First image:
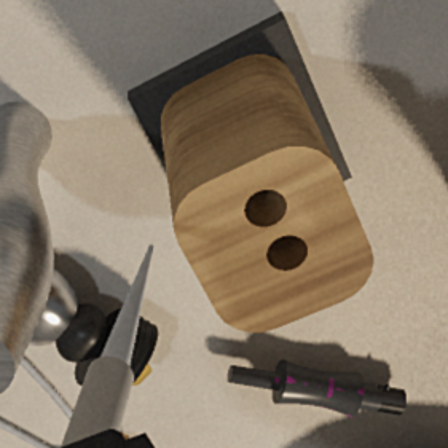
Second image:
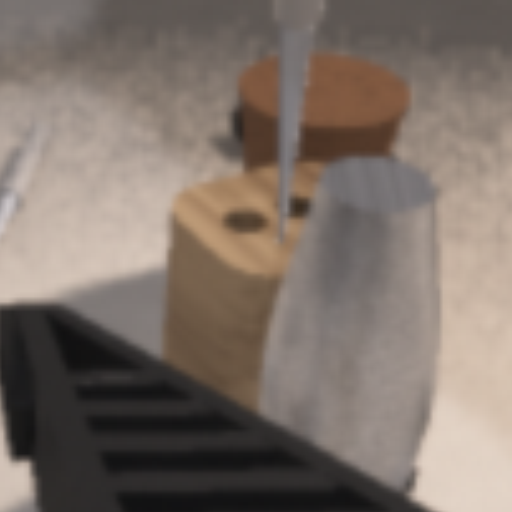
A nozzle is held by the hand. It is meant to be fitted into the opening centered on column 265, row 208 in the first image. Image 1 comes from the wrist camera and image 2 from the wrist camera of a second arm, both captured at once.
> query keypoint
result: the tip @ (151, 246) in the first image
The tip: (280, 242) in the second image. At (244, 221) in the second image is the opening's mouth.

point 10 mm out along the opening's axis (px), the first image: (272, 231)
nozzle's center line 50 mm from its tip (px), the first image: (108, 381)
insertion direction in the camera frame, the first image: [0.05, -0.57, 0.82]
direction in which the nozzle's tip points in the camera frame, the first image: [0.23, -0.51, 0.83]
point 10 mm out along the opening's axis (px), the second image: (249, 177)
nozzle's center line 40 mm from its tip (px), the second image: (294, 58)
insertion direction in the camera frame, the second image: [0.02, 0.85, 0.52]
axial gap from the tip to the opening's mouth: 10.8 mm
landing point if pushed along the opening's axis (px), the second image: (274, 291)
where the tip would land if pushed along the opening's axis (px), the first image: (149, 221)
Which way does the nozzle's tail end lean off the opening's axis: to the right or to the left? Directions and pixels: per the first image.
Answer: left
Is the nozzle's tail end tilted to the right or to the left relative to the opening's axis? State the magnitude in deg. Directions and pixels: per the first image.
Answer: left, 9°
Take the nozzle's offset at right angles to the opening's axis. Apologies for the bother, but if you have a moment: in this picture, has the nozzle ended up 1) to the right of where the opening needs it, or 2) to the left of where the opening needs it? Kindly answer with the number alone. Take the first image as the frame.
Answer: 2
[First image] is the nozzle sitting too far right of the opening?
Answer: no
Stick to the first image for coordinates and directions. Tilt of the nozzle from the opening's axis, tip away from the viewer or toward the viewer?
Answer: away
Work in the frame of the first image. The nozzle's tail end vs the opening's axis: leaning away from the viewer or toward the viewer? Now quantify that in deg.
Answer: toward, 6°
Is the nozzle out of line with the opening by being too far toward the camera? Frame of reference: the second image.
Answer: Yes
